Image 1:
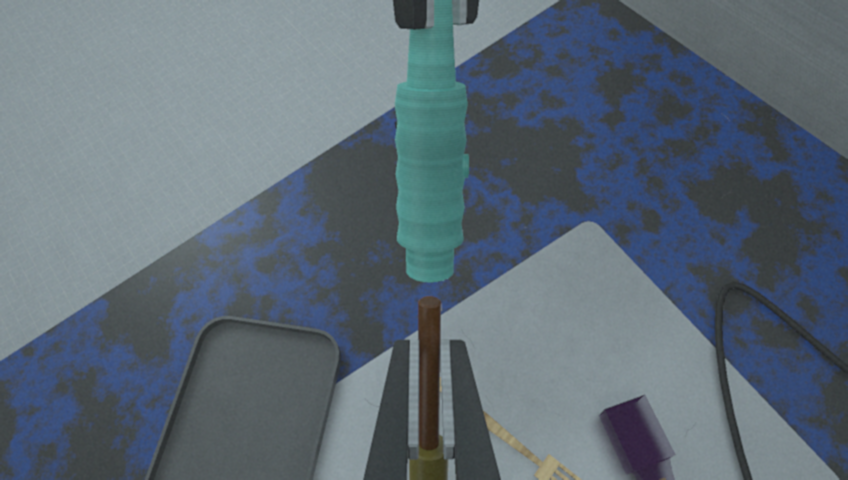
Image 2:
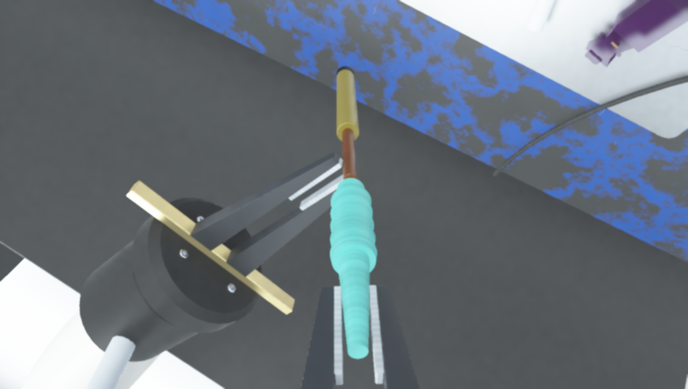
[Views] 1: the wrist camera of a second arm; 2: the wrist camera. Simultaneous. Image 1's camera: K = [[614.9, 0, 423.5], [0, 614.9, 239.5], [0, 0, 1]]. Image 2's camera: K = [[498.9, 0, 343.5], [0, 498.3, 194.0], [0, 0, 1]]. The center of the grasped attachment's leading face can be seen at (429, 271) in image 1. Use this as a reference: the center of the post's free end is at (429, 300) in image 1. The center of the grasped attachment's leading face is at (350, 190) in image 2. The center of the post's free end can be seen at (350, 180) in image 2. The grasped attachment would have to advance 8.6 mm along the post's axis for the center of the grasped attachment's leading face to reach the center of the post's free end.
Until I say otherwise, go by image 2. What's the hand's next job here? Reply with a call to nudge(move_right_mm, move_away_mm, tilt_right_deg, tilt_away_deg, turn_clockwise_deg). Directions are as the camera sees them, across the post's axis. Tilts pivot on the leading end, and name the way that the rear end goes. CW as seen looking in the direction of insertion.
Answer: nudge(0.0, 0.0, 0, 0, 0)
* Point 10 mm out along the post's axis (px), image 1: (429, 266)
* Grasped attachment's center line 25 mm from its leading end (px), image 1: (430, 180)
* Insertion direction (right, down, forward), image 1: [0.00, 0.92, 0.40]
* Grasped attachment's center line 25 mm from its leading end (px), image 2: (352, 223)
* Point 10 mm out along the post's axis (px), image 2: (350, 191)
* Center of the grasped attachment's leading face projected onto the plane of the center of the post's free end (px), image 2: (350, 180)
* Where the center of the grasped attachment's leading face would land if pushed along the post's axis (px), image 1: (429, 300)
